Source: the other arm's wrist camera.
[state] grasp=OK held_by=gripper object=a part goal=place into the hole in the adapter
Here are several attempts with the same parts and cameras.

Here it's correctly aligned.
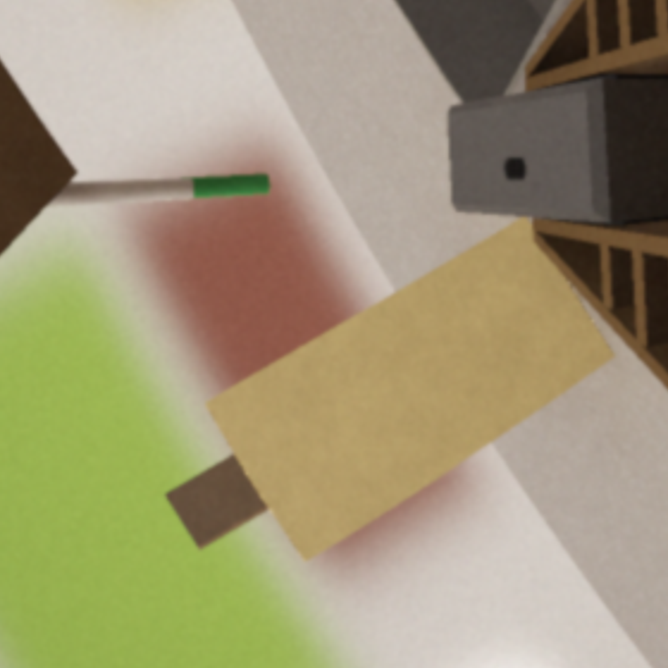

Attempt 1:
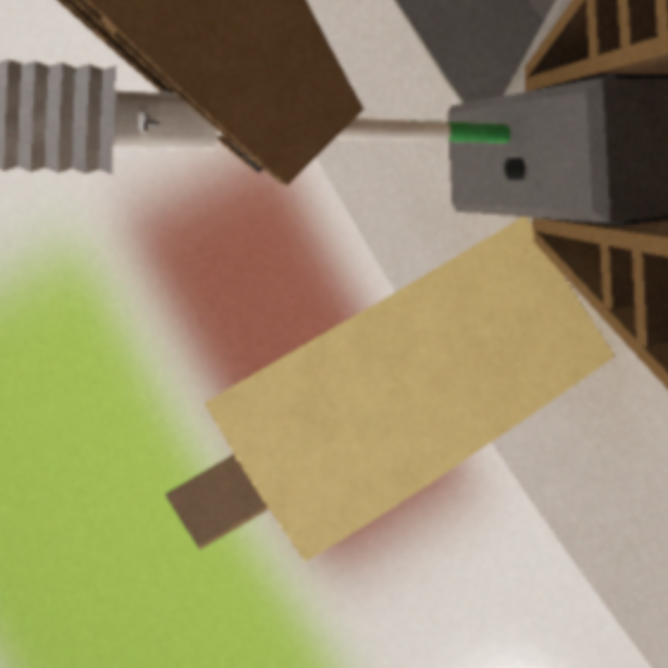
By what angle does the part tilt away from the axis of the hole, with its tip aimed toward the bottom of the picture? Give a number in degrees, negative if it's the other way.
+4
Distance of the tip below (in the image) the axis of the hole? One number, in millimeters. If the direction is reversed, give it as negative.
-4.0
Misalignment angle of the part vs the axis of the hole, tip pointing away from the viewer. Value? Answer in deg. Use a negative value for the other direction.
-1
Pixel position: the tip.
(502, 133)

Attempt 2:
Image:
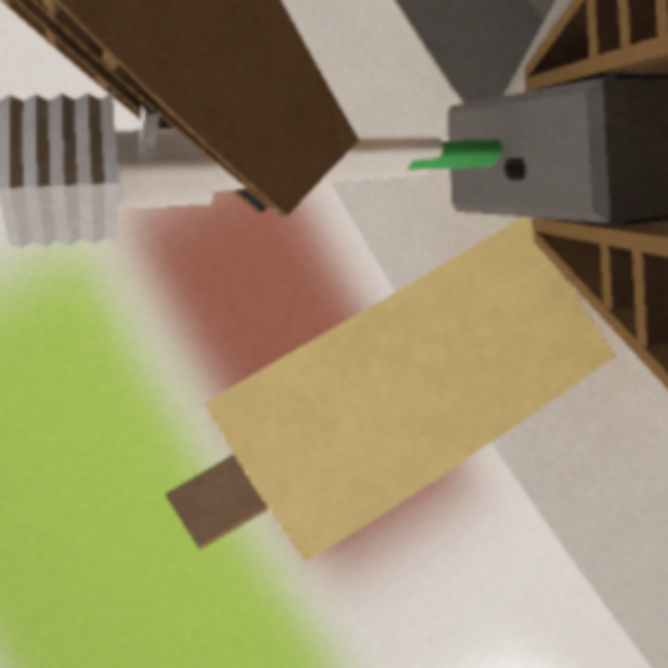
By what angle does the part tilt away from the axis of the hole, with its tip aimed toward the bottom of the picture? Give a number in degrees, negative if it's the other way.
0
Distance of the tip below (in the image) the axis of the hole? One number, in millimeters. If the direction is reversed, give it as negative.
-1.9
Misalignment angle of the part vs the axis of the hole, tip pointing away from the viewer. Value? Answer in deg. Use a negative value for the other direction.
0
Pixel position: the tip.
(494, 152)

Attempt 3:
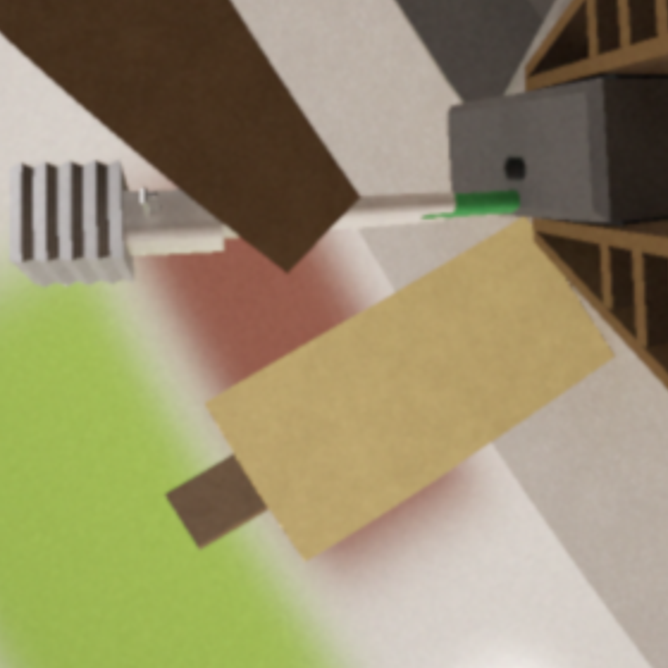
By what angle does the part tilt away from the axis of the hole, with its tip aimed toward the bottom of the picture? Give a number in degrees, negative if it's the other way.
+1
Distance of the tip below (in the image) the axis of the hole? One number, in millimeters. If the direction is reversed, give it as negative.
+3.6
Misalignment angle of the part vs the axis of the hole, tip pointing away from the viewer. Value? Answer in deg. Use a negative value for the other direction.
-9
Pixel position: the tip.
(514, 201)

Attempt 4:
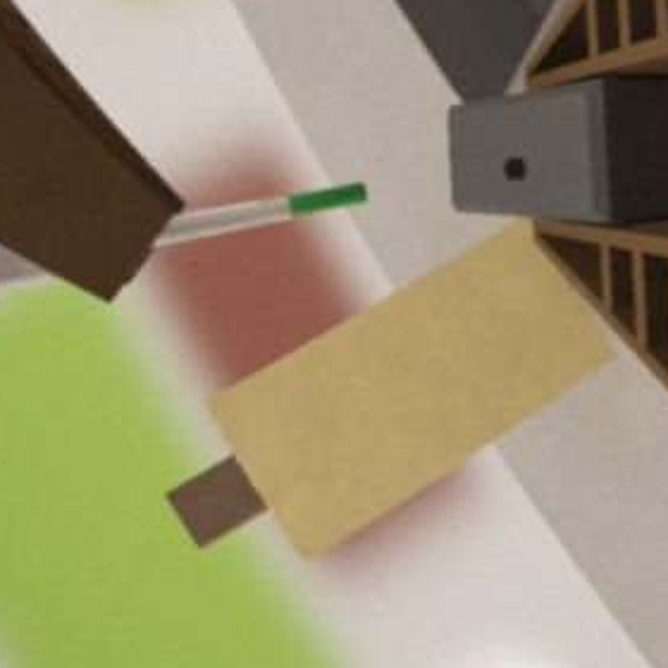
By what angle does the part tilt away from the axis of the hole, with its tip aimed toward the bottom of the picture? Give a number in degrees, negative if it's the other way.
-7
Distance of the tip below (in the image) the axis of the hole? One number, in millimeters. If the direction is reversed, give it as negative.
+1.4
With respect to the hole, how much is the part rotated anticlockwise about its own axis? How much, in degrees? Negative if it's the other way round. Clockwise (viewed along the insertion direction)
0
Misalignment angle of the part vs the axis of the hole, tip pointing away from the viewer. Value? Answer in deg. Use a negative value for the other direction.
-13
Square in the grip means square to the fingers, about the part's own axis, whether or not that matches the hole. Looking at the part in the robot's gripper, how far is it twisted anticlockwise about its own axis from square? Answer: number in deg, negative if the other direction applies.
0
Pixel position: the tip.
(364, 191)

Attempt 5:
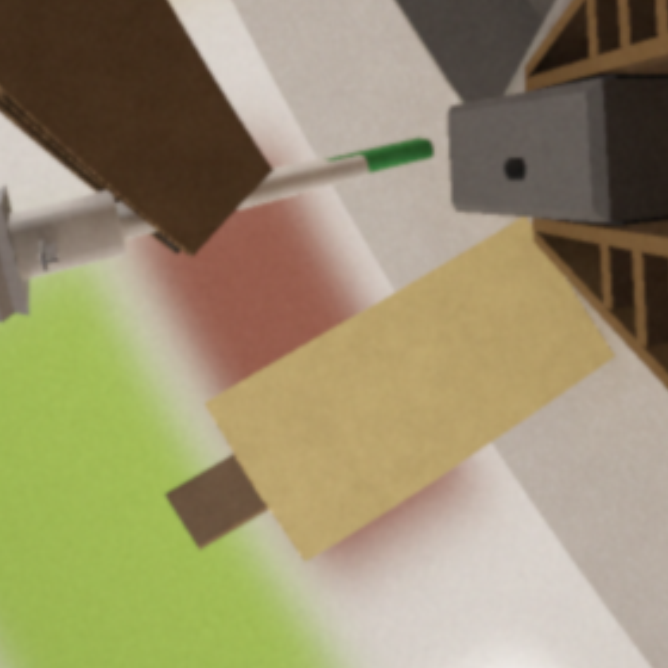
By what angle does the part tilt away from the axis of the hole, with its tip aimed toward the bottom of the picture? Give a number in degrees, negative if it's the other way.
-10
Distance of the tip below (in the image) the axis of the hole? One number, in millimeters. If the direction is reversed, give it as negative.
-2.8
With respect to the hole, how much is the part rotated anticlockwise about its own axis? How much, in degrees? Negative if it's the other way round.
-7
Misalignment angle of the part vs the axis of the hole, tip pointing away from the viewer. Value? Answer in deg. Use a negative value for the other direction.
0
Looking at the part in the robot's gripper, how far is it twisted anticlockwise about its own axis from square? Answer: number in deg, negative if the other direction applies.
-10
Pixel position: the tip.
(425, 147)

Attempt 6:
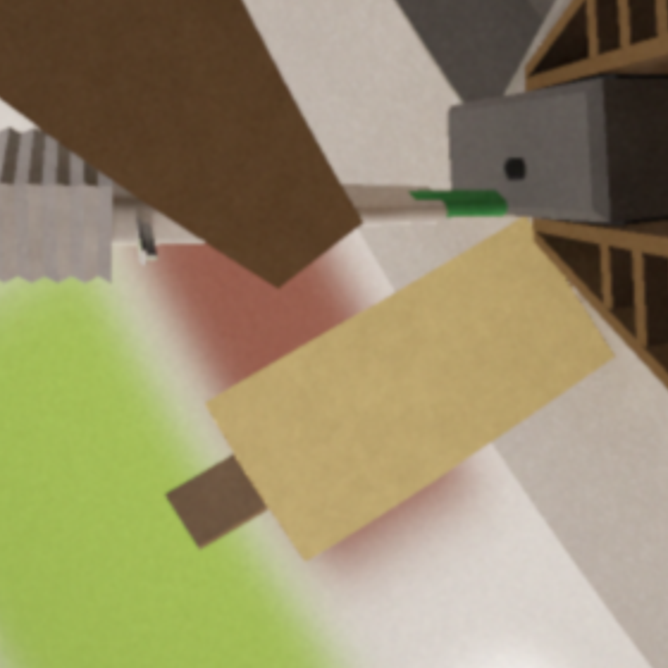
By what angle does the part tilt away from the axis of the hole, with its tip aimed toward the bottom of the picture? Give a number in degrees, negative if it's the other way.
+3
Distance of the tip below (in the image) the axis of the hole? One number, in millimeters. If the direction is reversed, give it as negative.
+3.6
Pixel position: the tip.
(499, 202)

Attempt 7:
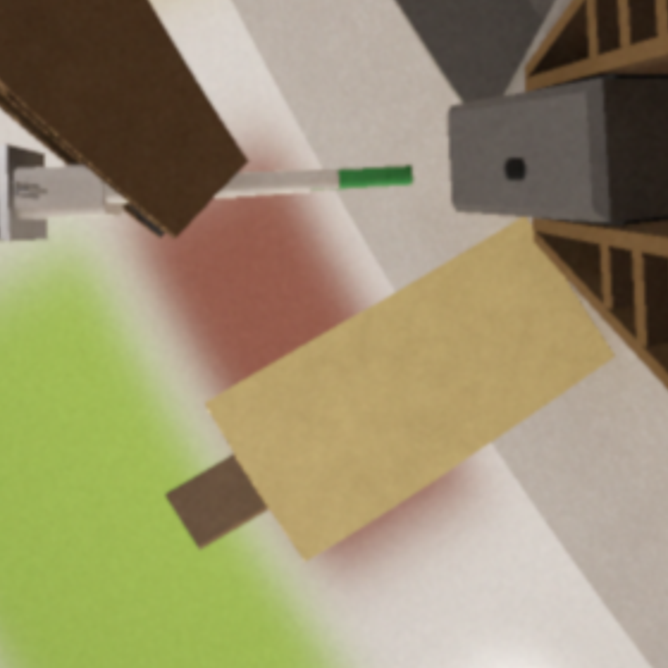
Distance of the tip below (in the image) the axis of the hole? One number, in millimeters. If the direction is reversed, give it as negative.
0.0
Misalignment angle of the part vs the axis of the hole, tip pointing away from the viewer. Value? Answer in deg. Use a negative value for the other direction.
-18
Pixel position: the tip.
(411, 175)
